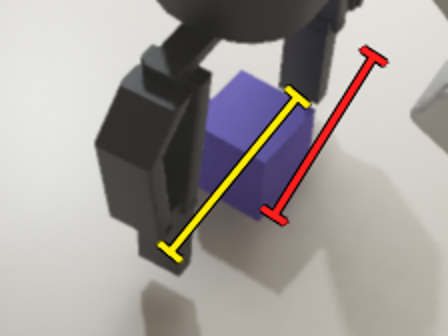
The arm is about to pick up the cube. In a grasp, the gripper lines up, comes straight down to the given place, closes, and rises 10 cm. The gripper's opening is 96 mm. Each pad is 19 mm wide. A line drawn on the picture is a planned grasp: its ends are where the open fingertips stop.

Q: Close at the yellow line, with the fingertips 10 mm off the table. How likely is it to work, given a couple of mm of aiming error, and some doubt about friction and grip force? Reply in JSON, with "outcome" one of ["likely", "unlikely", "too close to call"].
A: {"outcome": "likely"}
